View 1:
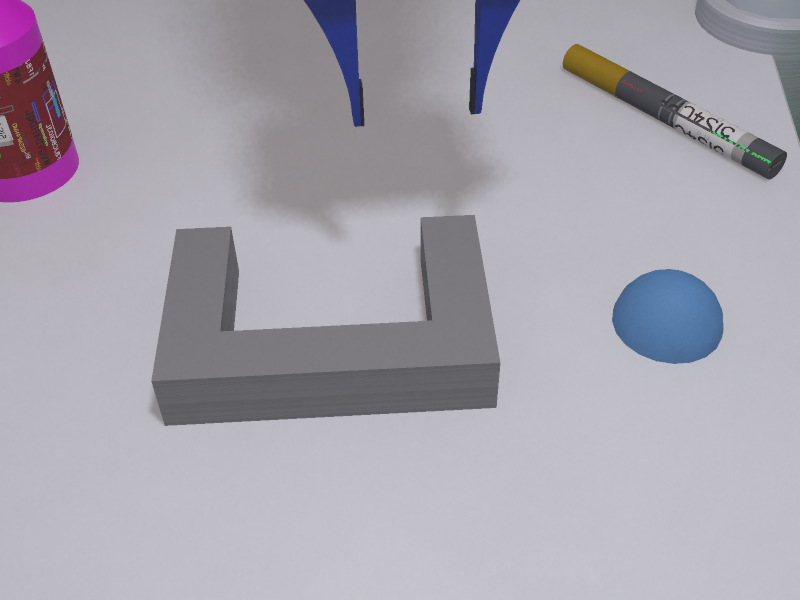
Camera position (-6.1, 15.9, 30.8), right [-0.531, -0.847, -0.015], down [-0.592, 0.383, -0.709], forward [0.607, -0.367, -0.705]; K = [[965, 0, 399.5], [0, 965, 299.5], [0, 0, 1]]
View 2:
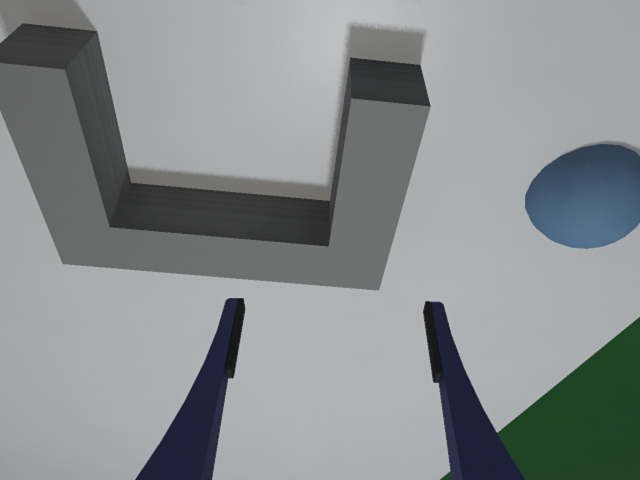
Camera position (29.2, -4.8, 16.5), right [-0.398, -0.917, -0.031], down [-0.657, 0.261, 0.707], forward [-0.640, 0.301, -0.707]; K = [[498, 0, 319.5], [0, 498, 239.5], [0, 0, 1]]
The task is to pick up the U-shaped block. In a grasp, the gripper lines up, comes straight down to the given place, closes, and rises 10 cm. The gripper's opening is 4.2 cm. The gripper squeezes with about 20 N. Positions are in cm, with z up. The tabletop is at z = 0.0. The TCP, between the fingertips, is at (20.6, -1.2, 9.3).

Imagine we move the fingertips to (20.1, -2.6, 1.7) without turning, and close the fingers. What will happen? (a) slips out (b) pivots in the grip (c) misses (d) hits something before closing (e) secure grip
e

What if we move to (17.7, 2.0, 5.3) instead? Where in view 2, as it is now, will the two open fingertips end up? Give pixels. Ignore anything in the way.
(221, 280) and (341, 282)

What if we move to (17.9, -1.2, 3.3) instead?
(305, 212) and (424, 213)
